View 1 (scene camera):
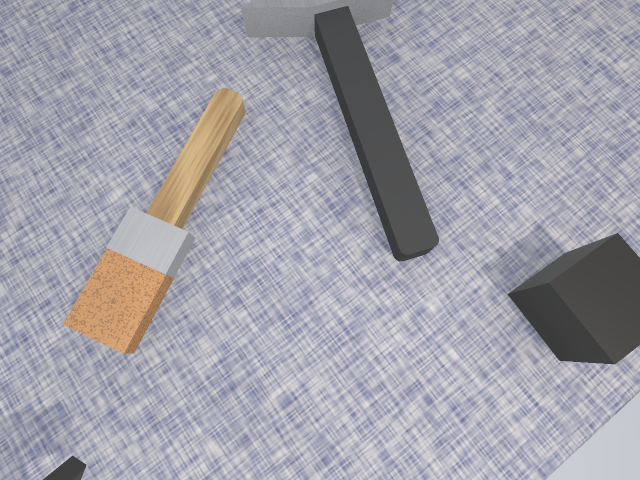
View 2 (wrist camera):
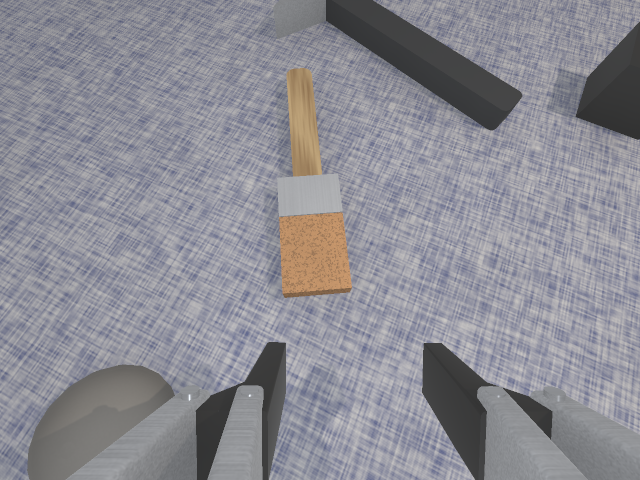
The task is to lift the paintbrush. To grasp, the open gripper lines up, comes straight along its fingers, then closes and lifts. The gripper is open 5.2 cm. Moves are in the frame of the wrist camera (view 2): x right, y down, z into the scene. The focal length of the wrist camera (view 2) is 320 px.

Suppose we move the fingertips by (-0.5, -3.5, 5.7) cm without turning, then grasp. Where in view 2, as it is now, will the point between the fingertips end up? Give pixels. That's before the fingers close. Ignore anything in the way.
(335, 264)

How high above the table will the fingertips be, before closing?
0.9 cm

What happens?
A finger hits the paintbrush on the way in.

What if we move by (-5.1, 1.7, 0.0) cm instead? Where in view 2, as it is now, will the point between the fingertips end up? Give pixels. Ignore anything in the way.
(220, 412)

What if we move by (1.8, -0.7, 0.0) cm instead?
(401, 349)

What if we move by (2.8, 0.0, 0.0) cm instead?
(428, 368)

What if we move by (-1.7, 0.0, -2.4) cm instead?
(307, 399)

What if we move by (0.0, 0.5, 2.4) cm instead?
(348, 358)

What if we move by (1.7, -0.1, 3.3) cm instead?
(382, 338)

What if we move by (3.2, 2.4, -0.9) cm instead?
(447, 446)
